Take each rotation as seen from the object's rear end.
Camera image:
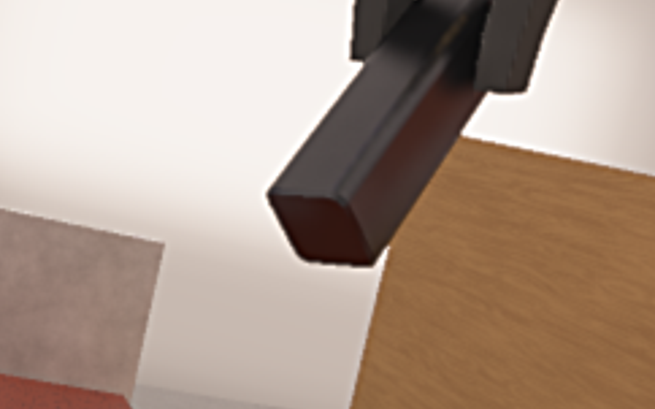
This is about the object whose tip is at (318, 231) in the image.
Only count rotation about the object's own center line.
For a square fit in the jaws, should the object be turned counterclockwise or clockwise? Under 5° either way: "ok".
counterclockwise
